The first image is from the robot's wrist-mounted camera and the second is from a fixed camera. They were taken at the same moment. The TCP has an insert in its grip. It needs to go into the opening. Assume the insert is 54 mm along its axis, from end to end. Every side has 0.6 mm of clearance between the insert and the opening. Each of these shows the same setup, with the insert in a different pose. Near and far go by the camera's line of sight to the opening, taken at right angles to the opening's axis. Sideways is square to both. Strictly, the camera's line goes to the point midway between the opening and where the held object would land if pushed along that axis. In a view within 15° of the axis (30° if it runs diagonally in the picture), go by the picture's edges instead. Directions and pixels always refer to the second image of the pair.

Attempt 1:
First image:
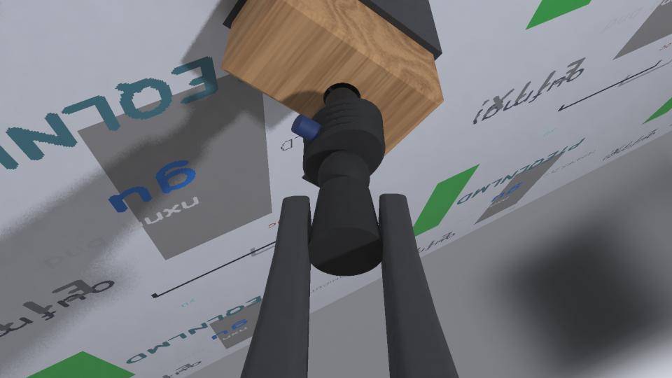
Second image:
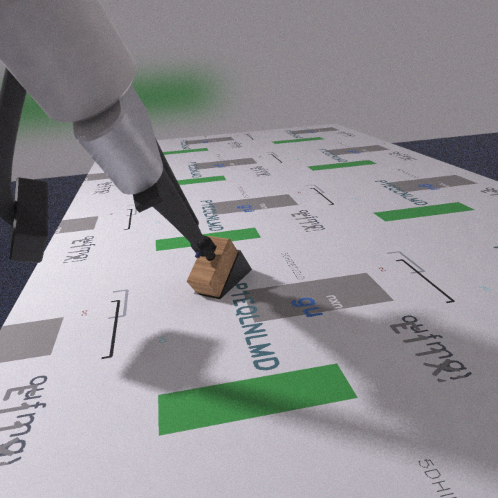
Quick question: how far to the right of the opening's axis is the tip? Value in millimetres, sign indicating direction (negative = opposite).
0.0
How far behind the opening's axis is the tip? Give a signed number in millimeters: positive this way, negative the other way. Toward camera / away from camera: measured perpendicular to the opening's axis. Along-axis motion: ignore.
0.0
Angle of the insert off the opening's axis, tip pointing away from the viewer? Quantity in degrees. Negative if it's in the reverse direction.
0
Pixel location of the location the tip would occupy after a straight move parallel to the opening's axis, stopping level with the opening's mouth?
(210, 256)

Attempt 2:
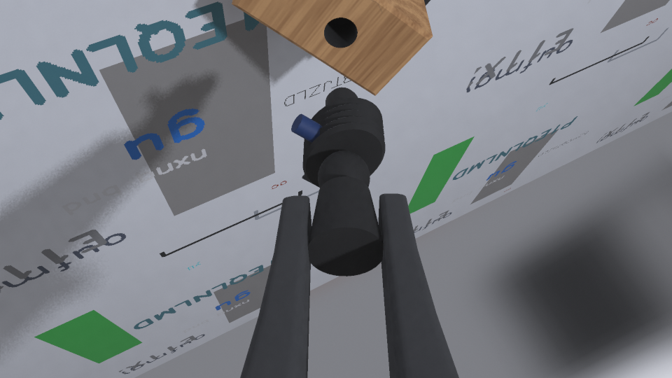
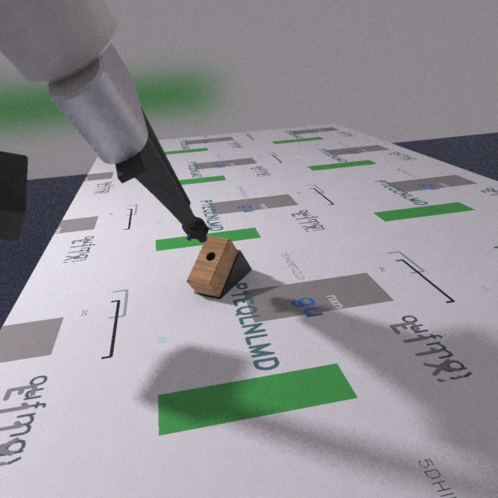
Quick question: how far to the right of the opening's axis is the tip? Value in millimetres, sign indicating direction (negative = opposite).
3.8
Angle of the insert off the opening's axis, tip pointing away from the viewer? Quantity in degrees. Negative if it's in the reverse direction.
0
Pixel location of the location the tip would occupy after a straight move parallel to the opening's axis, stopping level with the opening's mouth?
(214, 254)

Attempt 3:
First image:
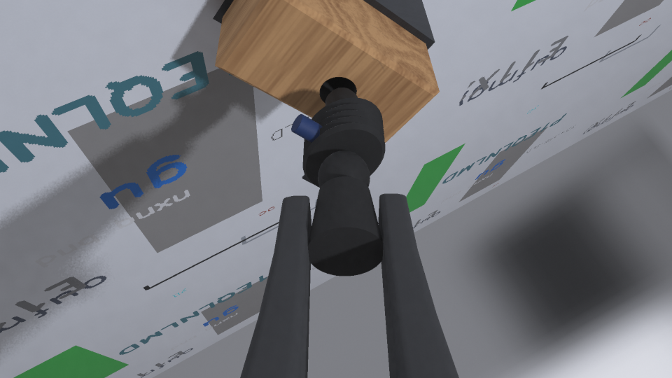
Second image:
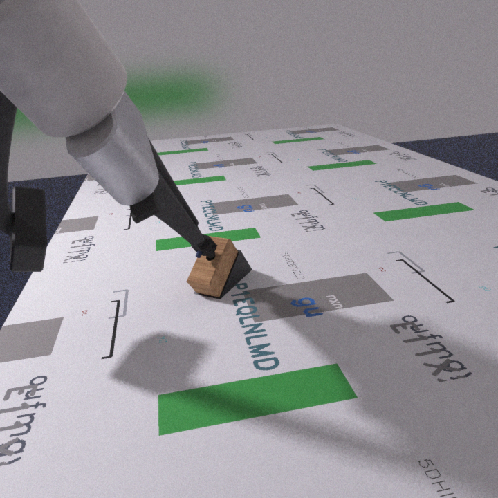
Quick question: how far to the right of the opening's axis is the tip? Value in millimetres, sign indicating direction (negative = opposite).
1.8
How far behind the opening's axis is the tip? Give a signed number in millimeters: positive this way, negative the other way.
0.6
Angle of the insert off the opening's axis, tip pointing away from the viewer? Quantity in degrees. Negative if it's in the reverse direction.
2
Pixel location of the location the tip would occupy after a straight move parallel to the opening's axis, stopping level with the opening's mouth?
(211, 255)

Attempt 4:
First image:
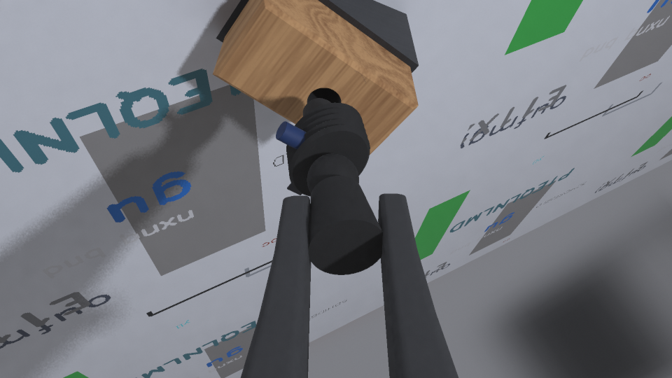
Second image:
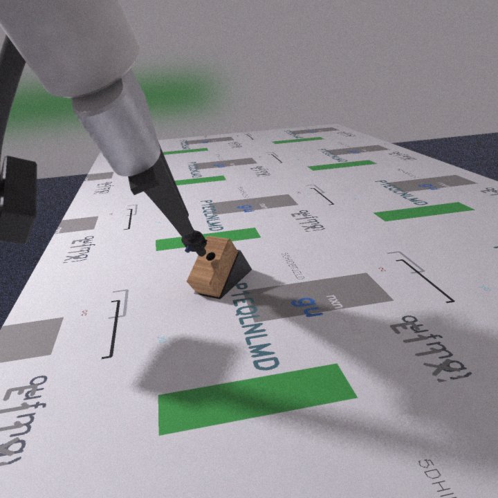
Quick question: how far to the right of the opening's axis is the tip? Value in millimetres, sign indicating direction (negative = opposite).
-4.9
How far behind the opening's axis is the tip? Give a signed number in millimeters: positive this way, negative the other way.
-0.1
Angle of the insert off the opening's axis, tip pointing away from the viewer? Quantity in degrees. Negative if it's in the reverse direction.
-7
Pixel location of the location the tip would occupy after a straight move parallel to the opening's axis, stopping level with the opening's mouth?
(206, 259)

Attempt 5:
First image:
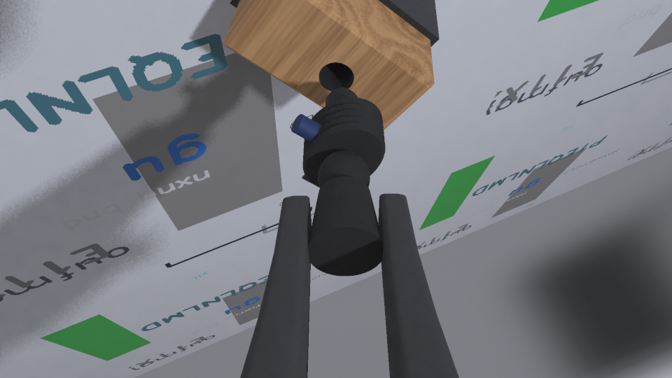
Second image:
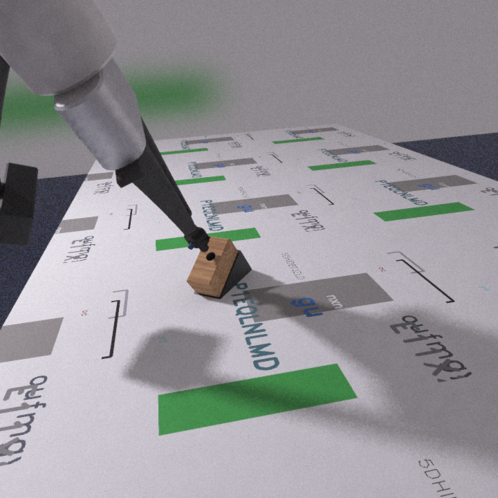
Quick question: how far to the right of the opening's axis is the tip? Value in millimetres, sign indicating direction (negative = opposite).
-0.2
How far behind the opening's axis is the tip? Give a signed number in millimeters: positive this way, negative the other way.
2.4
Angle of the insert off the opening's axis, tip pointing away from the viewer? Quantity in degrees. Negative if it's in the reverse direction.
-4
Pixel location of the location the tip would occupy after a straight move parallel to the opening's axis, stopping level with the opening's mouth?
(209, 255)
